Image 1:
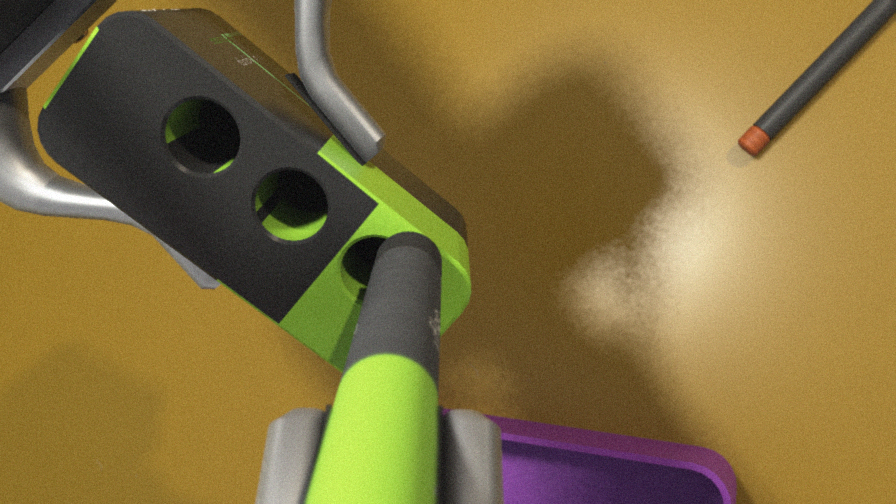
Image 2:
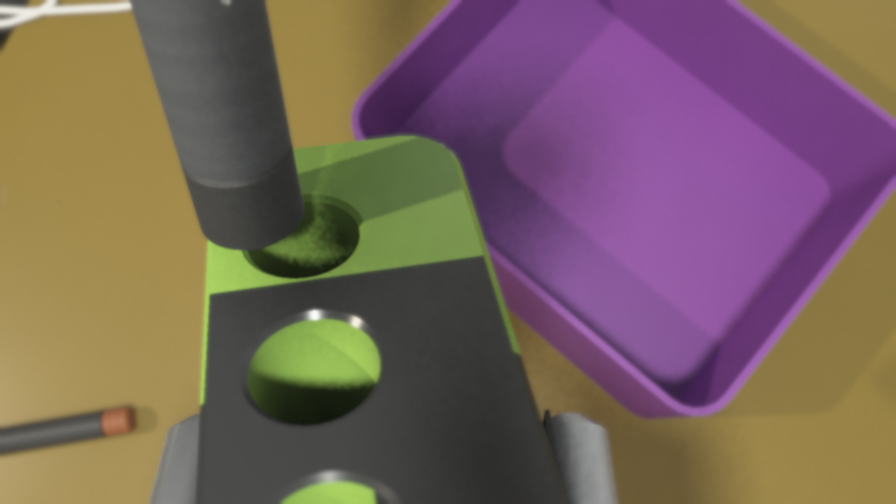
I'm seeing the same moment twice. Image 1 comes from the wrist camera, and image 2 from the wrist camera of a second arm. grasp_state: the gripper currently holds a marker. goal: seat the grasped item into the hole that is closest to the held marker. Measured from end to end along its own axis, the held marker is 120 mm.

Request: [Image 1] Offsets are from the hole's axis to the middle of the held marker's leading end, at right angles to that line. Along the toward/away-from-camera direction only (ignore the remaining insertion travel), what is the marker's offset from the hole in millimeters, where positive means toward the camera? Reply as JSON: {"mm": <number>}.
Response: {"mm": 3.8}
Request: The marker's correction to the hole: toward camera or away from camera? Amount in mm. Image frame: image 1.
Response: Away from camera, 3.8 mm.
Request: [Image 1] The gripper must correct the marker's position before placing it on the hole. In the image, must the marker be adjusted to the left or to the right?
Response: To the left
